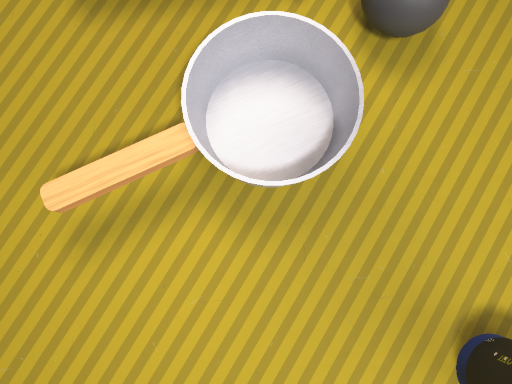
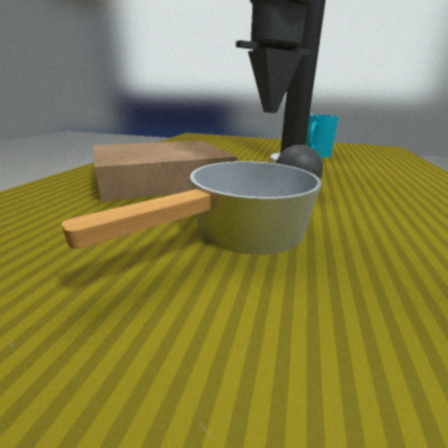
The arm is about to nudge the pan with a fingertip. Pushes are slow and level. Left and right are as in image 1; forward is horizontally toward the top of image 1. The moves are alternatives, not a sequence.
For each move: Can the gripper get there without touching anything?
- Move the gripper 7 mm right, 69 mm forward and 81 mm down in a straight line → Yes
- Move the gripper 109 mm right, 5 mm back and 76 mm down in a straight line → Yes
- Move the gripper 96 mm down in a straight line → No
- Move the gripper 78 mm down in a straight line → No
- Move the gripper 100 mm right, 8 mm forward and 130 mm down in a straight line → No
